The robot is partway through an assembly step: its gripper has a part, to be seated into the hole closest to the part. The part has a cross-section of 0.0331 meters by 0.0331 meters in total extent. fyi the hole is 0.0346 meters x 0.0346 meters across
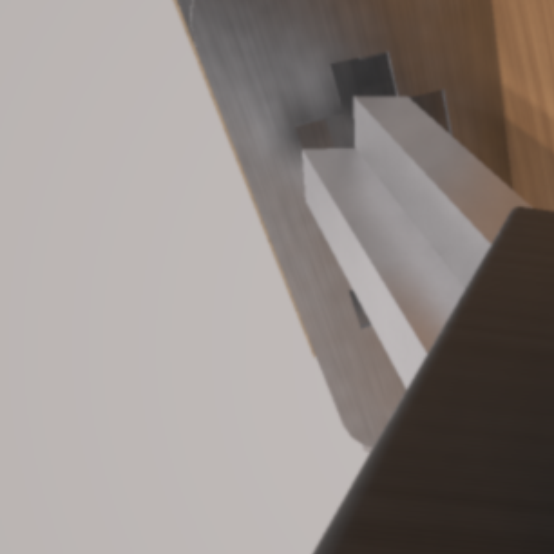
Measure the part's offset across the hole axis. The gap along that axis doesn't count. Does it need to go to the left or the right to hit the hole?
right

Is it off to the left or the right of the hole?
left

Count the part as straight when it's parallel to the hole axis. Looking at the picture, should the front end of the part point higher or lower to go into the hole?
higher

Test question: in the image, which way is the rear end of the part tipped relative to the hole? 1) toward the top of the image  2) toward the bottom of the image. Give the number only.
1

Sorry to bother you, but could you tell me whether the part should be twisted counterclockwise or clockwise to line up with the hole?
Counterclockwise

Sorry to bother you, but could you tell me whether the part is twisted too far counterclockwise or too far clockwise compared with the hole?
Clockwise

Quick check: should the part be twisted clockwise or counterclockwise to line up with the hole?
counterclockwise

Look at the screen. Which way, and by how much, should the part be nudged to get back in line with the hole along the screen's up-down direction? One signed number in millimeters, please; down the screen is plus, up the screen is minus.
-4 mm

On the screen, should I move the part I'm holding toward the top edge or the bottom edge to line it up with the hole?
top
